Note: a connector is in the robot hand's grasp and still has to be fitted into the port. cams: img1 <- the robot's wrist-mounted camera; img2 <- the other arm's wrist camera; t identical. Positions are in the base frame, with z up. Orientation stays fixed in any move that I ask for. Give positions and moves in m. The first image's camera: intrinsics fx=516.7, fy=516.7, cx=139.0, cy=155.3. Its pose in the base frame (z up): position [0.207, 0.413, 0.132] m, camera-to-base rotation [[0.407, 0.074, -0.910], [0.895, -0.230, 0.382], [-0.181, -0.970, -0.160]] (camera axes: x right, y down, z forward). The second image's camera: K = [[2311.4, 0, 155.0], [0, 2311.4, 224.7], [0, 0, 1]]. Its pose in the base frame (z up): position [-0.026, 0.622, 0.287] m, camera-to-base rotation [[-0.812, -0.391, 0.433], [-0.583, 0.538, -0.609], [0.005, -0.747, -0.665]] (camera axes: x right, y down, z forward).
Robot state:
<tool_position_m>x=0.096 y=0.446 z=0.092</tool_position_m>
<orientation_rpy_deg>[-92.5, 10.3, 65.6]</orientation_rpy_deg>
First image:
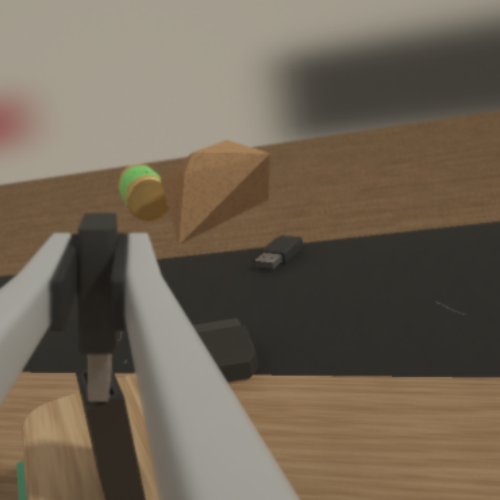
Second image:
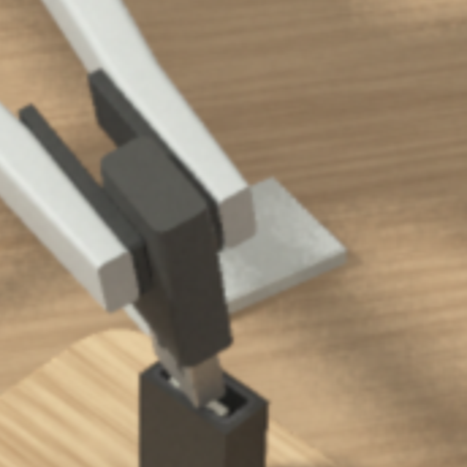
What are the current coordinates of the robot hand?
x=0.096 y=0.446 z=0.092
